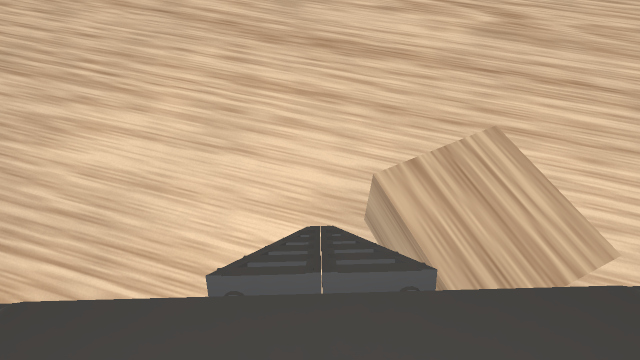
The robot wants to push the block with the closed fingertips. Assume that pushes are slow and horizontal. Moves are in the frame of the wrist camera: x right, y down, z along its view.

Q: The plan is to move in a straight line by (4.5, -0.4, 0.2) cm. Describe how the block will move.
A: It slides along with almost no turn.

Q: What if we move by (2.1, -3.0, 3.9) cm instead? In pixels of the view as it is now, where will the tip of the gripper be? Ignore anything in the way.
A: (367, 154)
